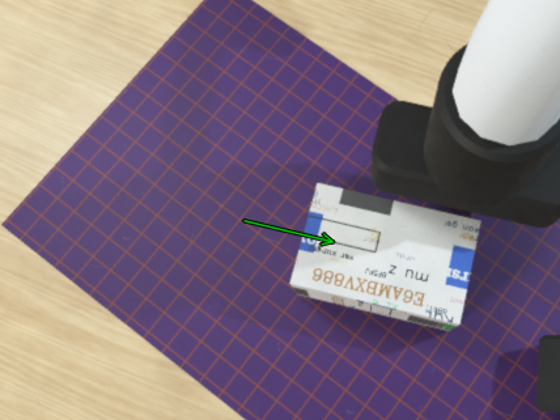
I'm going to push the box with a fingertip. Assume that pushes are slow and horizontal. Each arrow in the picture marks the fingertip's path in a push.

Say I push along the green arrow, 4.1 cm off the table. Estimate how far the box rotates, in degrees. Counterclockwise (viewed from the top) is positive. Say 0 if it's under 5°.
0
